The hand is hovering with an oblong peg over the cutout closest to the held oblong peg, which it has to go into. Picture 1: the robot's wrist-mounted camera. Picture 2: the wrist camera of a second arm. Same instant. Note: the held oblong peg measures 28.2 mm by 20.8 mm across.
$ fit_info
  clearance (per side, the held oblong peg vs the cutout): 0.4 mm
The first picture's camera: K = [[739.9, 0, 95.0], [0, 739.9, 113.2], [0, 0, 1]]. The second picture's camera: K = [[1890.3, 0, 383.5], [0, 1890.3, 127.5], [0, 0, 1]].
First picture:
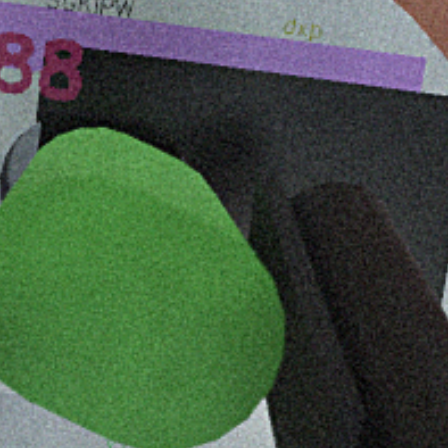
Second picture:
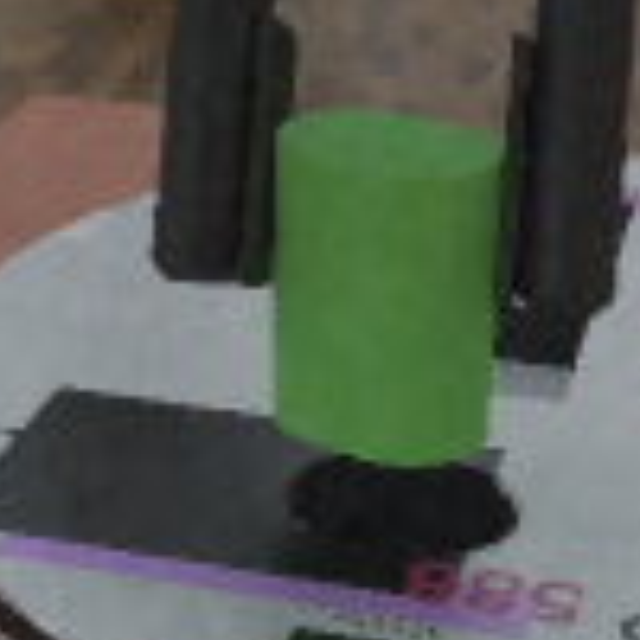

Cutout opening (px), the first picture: (95, 191)
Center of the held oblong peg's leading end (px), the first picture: (119, 217)
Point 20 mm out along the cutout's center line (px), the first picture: (91, 223)
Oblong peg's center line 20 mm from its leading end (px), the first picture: (121, 261)
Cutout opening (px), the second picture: (403, 501)
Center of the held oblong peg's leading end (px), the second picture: (379, 417)
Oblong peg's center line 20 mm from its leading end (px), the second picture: (385, 268)
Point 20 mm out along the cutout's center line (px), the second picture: (409, 356)
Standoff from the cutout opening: 10.7 mm
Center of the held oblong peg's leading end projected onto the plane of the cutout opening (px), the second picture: (377, 493)
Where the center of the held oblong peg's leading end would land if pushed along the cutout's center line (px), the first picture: (118, 200)

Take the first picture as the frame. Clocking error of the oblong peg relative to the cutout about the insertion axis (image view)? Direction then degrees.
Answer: CW 18.5 deg

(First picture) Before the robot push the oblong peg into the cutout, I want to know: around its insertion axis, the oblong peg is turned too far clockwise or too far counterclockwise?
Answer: Too far clockwise

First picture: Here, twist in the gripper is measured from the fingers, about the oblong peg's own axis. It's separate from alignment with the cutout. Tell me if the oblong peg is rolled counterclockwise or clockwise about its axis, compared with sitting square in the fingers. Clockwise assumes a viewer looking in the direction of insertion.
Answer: Clockwise

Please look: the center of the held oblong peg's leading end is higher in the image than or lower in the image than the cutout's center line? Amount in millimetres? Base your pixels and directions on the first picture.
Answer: 1.3 mm lower

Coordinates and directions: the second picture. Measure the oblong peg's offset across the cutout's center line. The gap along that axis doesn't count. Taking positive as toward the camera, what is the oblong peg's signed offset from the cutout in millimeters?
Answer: -1.6 mm

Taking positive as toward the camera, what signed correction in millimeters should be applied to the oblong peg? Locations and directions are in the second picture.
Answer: +1.6 mm

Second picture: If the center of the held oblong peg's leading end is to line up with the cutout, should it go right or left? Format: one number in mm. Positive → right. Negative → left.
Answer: 3.4

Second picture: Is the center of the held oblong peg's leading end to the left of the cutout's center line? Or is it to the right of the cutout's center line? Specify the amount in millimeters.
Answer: 3.4 mm left
